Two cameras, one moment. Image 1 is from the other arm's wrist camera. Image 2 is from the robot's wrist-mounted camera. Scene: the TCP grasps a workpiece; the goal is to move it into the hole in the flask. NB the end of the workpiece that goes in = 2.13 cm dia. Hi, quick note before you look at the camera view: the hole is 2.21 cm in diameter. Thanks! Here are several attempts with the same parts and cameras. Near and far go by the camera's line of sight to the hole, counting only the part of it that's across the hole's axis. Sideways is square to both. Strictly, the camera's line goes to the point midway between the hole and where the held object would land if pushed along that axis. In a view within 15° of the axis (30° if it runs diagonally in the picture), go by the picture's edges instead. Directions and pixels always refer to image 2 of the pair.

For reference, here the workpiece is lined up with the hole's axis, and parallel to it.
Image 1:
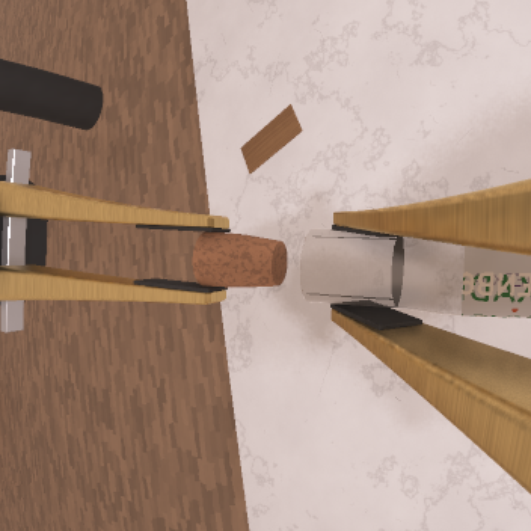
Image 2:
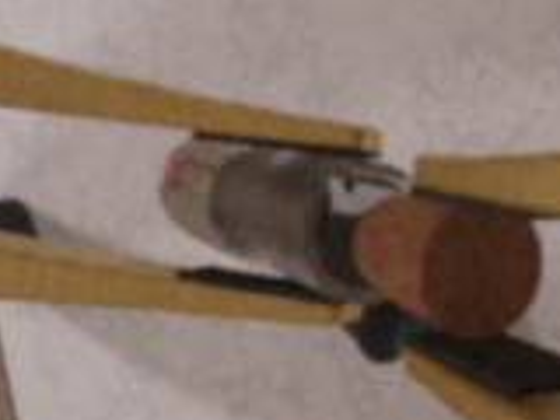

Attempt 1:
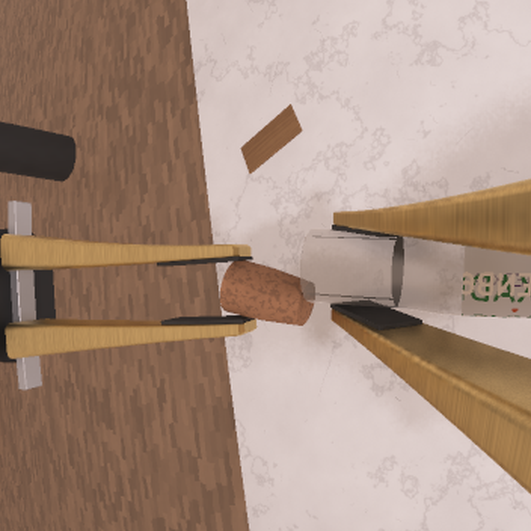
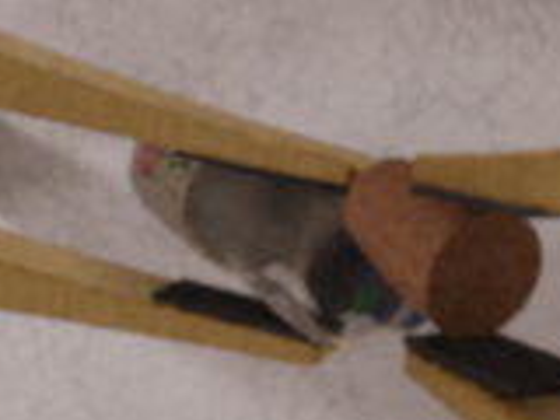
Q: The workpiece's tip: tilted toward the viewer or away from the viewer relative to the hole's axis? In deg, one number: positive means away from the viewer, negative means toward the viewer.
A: -6.9
